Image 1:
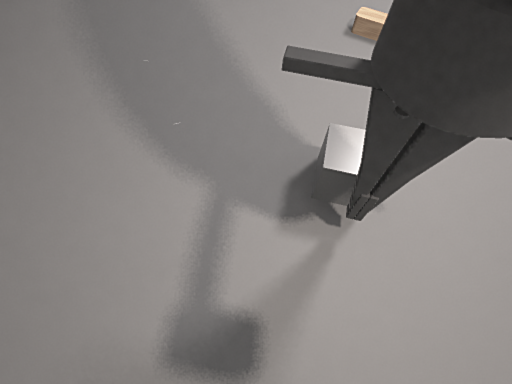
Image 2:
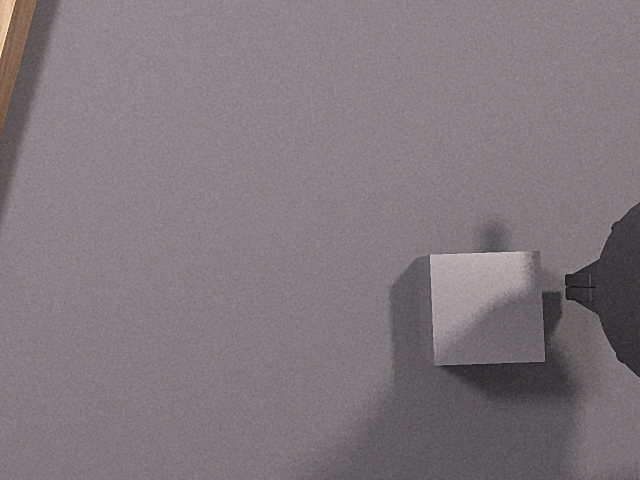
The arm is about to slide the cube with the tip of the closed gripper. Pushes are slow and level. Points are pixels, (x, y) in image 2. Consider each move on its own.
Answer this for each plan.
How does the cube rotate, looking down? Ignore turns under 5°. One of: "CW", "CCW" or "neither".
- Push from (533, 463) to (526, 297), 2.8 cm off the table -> CCW
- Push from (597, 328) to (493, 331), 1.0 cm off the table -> CW
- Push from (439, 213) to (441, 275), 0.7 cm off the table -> CCW
